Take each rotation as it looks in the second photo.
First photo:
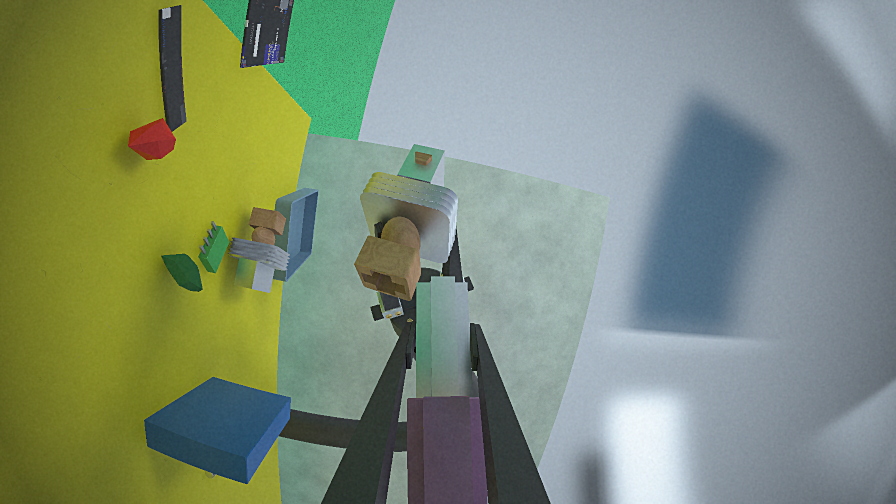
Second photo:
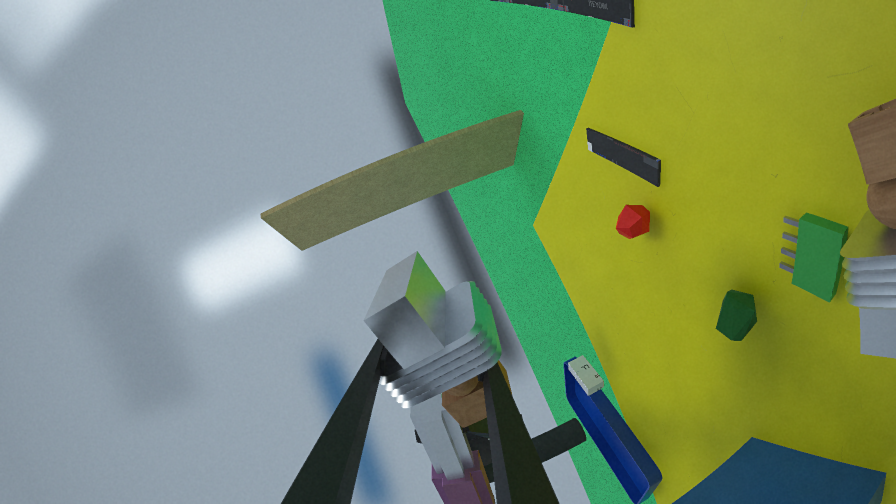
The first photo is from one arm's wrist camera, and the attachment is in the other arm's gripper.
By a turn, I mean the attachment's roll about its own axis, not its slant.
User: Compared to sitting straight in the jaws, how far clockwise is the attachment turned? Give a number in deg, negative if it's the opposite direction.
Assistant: 0
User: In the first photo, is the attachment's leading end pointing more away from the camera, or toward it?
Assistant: Toward
